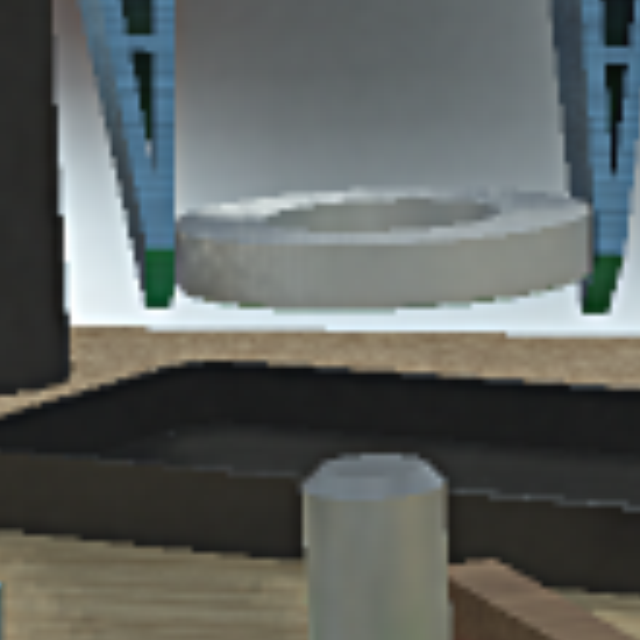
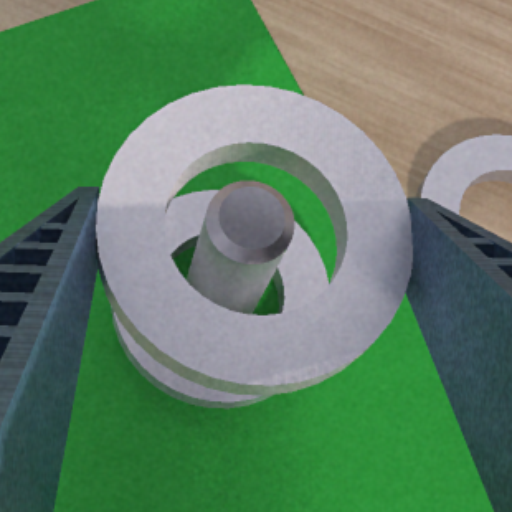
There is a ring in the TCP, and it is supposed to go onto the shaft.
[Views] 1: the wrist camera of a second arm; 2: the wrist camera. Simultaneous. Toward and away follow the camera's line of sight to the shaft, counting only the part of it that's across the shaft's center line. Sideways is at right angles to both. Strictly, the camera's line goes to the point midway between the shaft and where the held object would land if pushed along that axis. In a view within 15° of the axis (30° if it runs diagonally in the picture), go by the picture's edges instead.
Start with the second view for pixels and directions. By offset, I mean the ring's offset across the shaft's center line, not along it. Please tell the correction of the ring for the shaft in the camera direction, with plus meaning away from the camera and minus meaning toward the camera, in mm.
+11.7 mm
